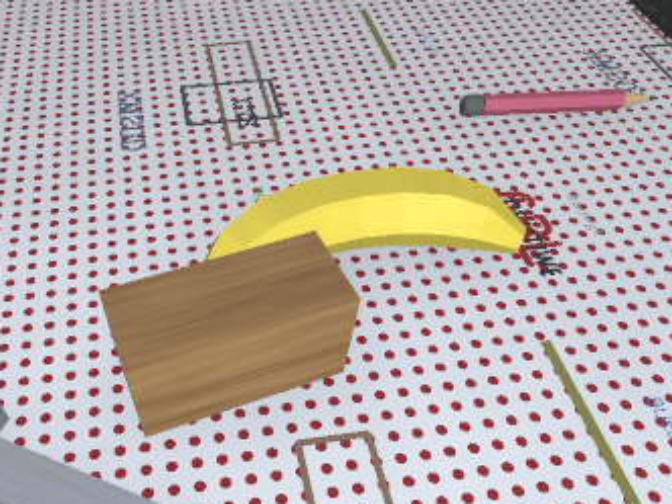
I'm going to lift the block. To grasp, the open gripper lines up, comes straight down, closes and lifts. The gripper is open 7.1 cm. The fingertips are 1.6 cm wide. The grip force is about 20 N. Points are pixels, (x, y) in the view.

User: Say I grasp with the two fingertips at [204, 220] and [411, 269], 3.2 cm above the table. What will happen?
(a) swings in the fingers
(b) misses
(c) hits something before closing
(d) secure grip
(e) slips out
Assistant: e
